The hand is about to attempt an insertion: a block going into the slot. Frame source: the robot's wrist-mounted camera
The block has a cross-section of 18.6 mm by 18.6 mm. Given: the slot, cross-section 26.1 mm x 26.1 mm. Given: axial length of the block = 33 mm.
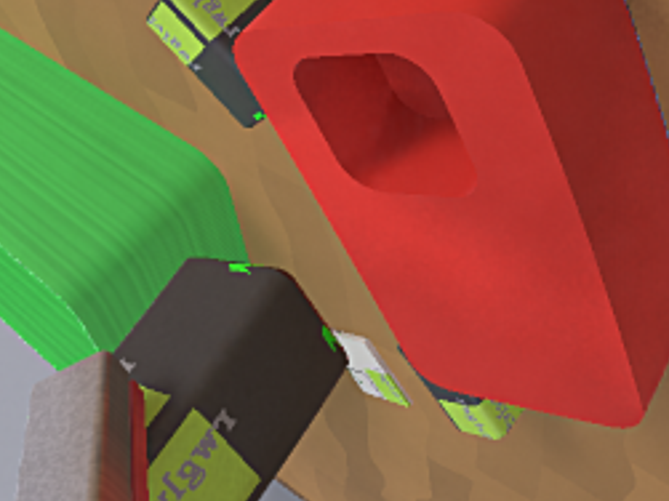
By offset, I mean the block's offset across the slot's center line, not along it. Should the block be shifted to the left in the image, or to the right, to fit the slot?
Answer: It should be shifted to the left.
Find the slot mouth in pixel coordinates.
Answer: [383, 128]
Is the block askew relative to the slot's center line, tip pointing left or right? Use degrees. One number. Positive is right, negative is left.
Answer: -3.7
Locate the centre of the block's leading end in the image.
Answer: [270, 306]
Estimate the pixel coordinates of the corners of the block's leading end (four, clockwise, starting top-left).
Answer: [192, 255], [288, 269], [350, 357], [256, 337]
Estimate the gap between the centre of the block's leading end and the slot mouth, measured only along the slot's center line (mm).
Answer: 33.6
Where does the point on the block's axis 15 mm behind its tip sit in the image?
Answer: [202, 402]
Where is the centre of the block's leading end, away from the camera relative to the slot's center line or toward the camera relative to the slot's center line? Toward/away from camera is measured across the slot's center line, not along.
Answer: Toward
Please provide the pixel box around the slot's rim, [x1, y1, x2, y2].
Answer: [279, 50, 489, 200]
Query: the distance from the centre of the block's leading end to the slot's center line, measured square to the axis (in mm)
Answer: 4.2
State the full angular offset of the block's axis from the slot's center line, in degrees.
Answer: 3.7
